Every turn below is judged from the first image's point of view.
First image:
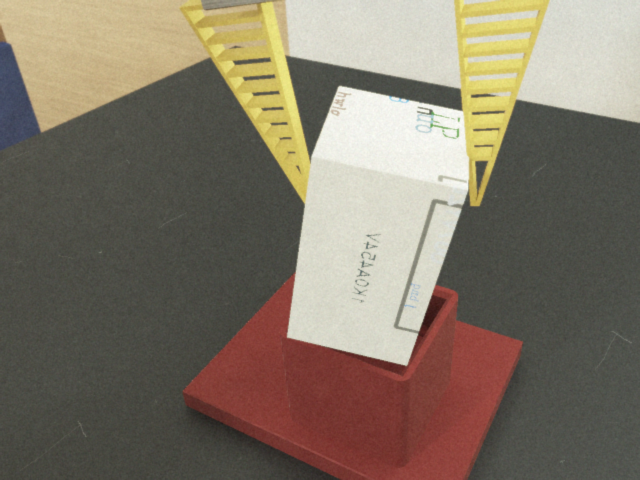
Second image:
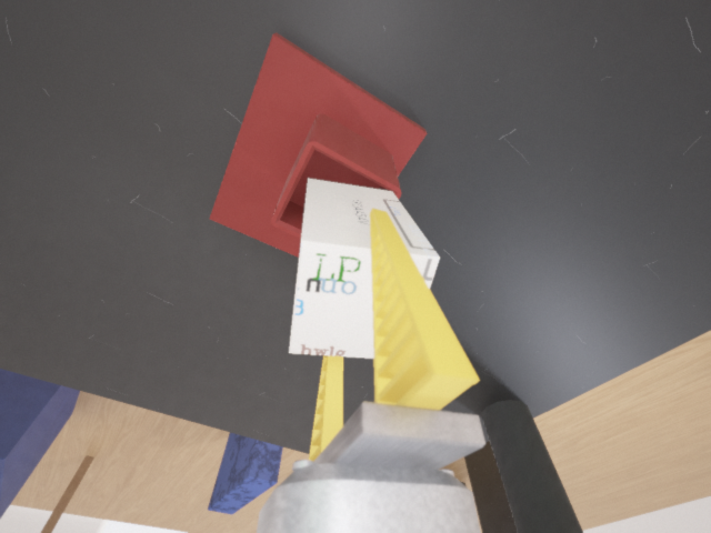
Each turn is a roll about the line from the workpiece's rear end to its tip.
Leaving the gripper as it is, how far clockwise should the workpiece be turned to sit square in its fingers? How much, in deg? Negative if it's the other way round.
6
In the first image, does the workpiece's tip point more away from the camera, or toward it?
away
